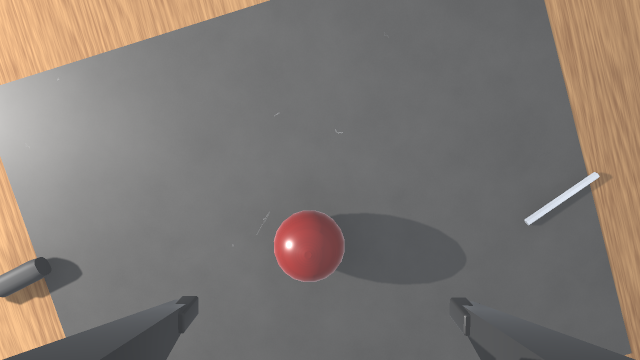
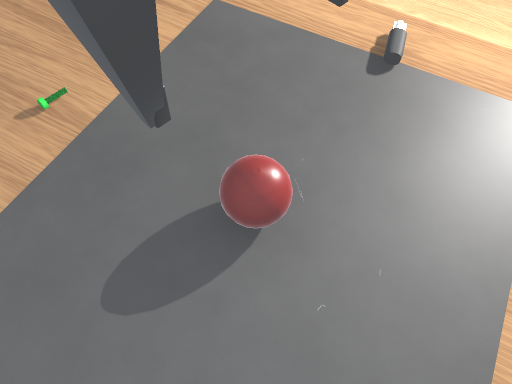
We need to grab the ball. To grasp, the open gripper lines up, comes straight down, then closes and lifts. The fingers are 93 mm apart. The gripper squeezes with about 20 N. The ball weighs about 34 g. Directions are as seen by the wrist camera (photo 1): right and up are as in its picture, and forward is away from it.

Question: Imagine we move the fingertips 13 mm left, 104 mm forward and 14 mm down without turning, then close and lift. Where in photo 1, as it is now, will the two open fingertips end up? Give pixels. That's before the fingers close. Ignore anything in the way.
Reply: (228, 275) and (374, 276)

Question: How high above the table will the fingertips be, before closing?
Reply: 41 mm

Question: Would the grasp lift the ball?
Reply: No.

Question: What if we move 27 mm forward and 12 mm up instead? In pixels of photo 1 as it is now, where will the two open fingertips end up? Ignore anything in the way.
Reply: (217, 258) and (429, 259)

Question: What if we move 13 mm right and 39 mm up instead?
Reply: (233, 200) and (484, 201)

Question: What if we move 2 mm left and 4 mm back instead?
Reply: (188, 308) and (446, 310)

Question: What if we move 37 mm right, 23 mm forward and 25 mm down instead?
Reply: (301, 347) and (518, 349)

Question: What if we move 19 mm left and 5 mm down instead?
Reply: (147, 318) and (396, 320)

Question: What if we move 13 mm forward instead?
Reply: (208, 295) and (438, 296)

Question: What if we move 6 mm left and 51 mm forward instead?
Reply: (217, 272) and (402, 274)
